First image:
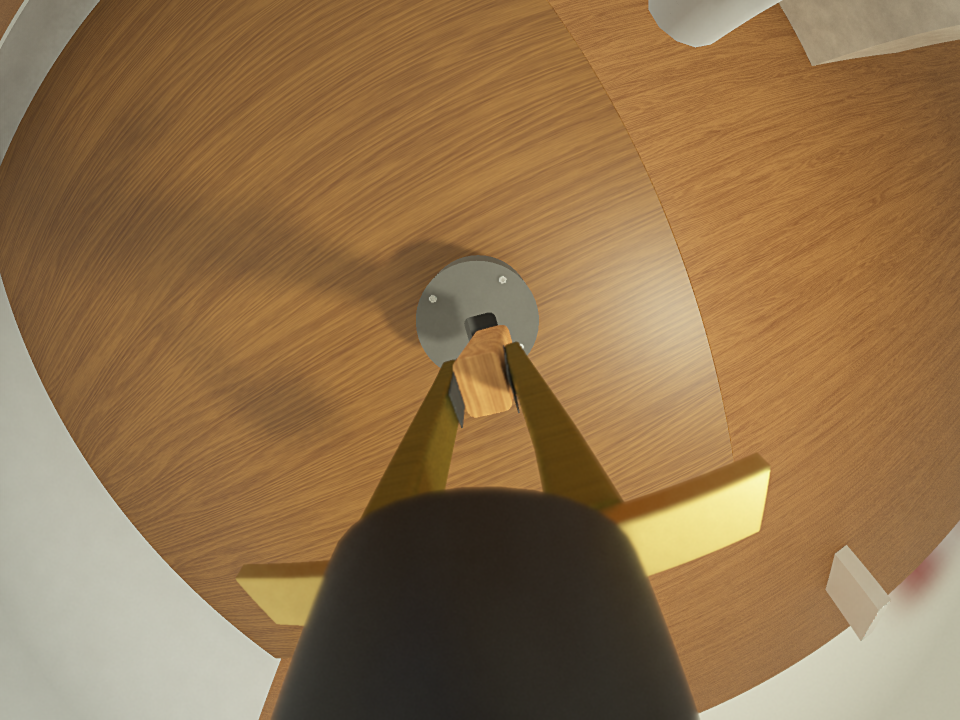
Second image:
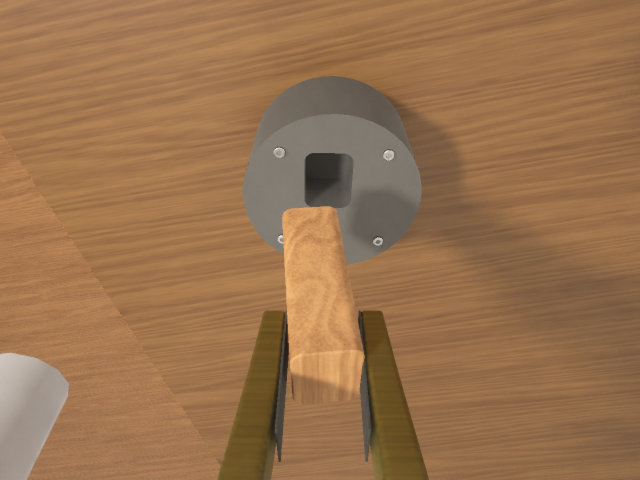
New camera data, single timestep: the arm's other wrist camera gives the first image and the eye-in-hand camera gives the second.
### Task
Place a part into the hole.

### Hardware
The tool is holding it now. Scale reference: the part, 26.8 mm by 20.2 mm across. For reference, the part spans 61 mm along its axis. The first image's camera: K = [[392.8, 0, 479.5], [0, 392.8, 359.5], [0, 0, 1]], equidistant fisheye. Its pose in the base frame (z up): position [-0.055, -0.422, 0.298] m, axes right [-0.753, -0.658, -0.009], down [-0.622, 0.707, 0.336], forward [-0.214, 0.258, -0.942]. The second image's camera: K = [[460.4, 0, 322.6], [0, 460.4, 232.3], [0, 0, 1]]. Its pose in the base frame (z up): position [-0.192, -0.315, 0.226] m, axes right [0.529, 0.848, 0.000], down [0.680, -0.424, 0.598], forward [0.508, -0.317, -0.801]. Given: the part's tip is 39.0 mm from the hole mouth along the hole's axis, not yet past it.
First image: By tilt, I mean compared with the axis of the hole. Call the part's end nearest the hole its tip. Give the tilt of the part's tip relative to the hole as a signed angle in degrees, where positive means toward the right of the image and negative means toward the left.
+7°
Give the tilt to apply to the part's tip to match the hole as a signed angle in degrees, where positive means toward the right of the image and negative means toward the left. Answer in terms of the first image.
-7°
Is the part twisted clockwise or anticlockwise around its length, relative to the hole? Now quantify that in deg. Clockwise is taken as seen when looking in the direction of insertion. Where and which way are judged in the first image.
Anticlockwise, 2 degrees
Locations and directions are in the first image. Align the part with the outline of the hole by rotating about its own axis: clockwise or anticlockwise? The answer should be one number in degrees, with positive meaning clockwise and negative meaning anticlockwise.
2
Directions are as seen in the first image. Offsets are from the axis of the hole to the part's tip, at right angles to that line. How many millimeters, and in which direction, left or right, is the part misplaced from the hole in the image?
7.0 mm, right
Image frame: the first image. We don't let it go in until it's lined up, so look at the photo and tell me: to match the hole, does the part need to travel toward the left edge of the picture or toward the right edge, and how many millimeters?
Toward the left edge, 7.0 mm
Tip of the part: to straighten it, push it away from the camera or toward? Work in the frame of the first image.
Toward
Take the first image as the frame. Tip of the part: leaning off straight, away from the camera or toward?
Away
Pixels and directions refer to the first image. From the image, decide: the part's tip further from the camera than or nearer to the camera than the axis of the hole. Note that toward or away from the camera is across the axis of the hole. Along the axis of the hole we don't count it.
Nearer
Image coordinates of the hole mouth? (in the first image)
(483, 334)
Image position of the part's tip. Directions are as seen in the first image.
(496, 350)
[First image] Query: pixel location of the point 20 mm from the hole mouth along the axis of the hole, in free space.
(483, 343)
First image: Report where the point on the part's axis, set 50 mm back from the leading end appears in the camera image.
(485, 377)
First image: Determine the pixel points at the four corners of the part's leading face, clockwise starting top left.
(473, 332), (506, 324), (518, 367), (486, 375)
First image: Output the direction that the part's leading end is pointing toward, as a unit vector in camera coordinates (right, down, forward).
[0.13, -0.27, 0.95]
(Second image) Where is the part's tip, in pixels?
(310, 234)
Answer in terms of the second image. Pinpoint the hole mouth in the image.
(328, 181)
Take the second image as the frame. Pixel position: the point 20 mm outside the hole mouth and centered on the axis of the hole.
(328, 206)
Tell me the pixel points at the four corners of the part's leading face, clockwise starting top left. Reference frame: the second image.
(282, 209), (336, 205), (334, 256), (286, 259)
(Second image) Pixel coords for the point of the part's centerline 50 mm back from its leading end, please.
(323, 346)
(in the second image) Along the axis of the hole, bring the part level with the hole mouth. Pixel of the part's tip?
(312, 181)
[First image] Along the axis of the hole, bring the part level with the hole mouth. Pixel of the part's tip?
(494, 331)
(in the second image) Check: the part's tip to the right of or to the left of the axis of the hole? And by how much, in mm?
Left, 7.2 mm
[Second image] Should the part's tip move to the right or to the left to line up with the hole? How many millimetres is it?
Right, 7.2 mm
